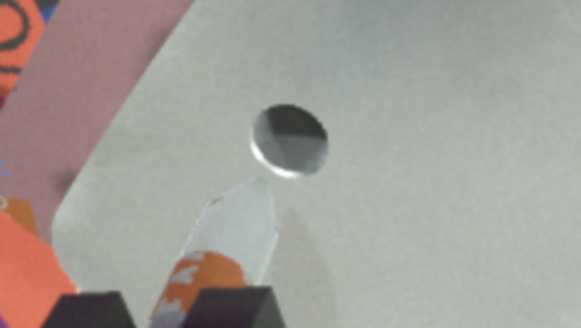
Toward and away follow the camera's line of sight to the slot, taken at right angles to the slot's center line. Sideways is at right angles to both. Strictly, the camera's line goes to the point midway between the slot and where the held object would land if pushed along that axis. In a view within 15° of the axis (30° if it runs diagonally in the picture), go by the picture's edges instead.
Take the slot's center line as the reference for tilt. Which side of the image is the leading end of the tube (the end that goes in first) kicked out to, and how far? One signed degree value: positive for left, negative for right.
3°

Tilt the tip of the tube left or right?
Right
